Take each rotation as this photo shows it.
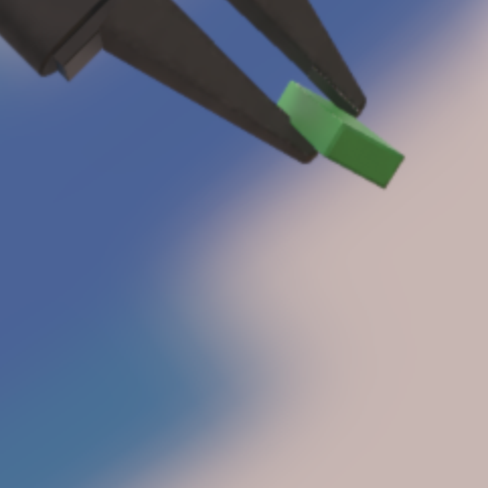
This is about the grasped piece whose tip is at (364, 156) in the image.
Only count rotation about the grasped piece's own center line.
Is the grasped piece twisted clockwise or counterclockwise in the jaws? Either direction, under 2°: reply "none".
counterclockwise
